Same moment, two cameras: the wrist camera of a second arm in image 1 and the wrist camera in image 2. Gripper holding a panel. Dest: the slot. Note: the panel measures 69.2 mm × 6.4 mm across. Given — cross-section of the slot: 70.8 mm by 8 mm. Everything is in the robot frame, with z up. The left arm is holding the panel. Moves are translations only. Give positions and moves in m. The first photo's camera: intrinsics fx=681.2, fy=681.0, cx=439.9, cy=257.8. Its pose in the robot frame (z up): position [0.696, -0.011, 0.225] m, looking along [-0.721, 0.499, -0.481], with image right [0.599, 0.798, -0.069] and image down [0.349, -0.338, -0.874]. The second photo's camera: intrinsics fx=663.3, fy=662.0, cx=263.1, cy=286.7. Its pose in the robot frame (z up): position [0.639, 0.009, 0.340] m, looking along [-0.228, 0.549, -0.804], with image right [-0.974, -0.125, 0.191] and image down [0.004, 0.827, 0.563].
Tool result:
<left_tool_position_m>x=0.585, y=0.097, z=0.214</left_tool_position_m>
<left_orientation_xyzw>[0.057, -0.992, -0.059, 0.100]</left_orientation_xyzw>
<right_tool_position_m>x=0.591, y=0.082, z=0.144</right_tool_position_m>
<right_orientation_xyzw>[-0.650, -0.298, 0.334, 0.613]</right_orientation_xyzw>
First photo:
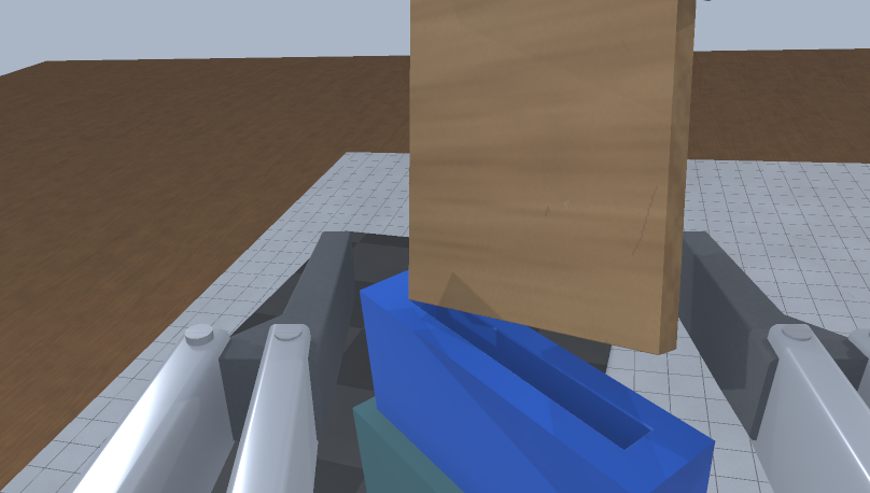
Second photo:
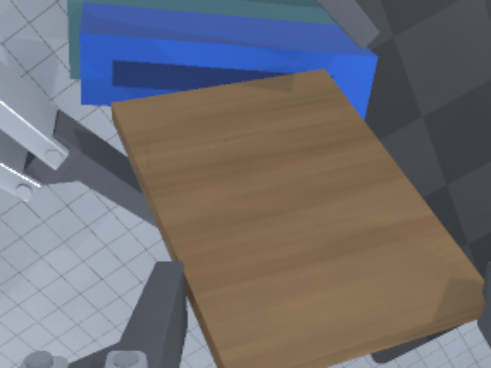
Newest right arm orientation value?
[-0.650, -0.298, 0.334, 0.613]
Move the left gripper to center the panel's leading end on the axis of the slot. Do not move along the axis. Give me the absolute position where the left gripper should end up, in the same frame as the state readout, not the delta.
x=0.582, y=0.096, z=0.214
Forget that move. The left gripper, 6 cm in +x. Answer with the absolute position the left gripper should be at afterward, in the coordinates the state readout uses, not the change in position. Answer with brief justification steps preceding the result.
Now at x=0.585, y=0.097, z=0.214
Move by x=0.060, y=0.000, z=0.000
x: 0.585 + 0.060 = 0.645
y: 0.097 + 0.000 = 0.097
z: 0.214 + 0.000 = 0.214
Answer: x=0.645, y=0.097, z=0.214
